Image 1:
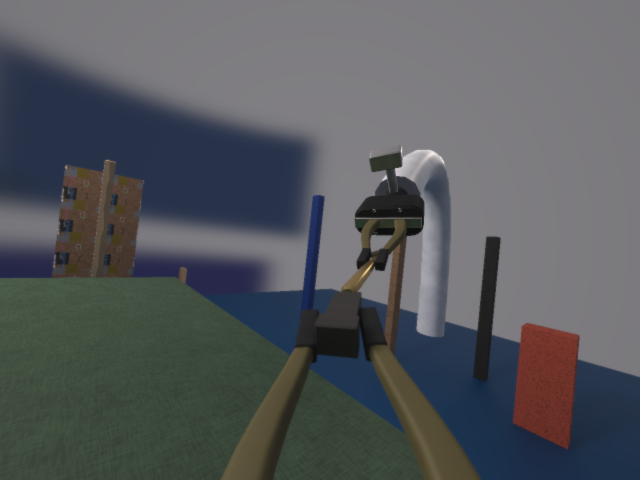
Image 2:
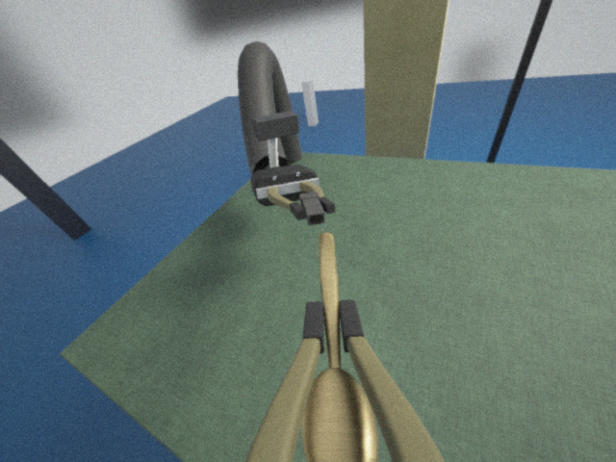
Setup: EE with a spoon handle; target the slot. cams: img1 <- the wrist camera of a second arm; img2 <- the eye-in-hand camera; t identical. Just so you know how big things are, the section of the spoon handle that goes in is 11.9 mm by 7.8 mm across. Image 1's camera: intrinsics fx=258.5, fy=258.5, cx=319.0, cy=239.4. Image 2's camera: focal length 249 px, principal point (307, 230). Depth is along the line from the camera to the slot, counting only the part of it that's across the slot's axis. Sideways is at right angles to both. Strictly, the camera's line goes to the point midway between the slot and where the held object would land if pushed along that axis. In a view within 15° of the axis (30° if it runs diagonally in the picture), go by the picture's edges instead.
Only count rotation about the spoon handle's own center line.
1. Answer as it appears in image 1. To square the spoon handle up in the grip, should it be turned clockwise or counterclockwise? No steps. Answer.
clockwise
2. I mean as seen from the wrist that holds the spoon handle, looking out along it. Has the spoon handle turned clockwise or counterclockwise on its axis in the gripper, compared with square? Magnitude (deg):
clockwise, 9°
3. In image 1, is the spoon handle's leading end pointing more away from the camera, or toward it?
toward
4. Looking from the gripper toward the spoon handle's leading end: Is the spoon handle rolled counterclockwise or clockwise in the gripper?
clockwise
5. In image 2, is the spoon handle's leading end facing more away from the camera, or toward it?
away
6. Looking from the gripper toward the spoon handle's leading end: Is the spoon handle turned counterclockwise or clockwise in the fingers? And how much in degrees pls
clockwise, 9°
